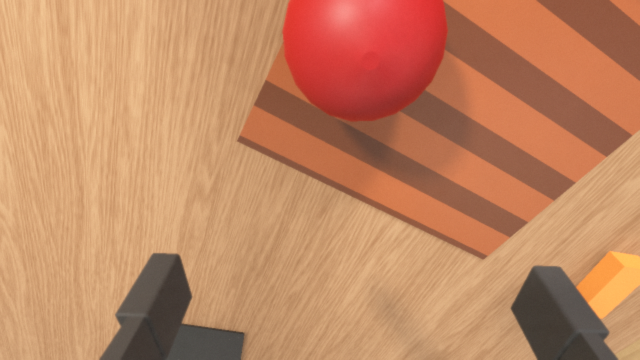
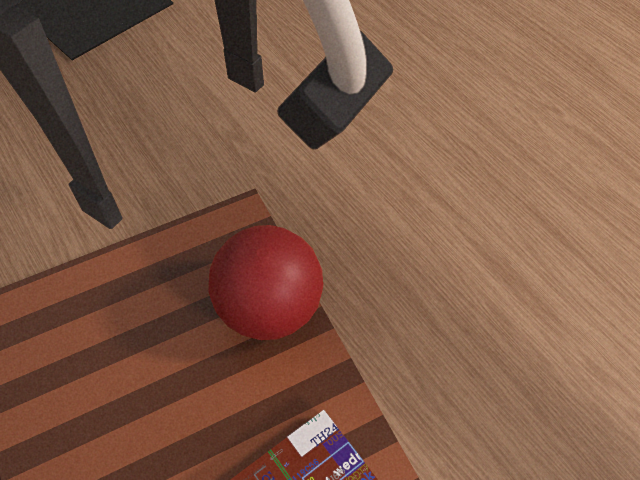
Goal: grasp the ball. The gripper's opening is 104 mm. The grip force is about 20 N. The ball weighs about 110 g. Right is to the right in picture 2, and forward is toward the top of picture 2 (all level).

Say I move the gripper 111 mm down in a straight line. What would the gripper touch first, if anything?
Nothing
